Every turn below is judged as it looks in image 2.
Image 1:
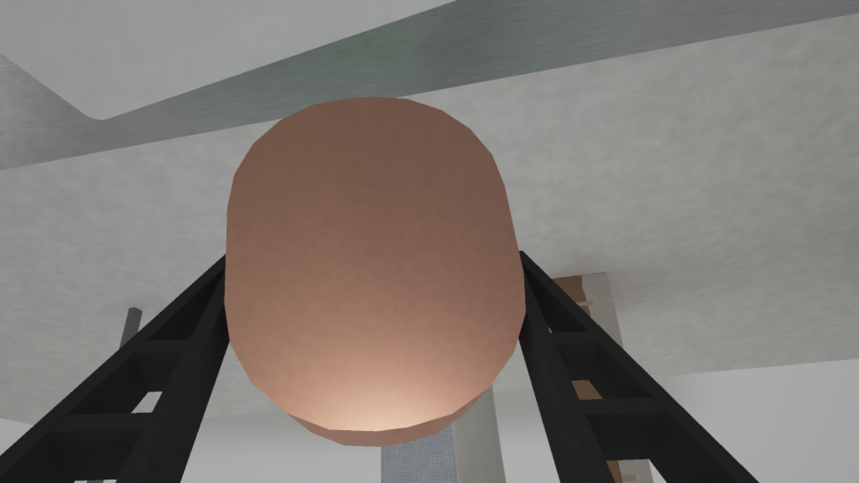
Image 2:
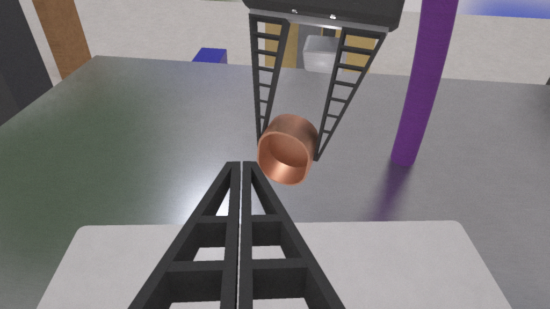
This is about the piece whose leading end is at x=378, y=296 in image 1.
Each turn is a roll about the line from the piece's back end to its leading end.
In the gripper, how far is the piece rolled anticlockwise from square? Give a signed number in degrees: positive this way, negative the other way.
-5
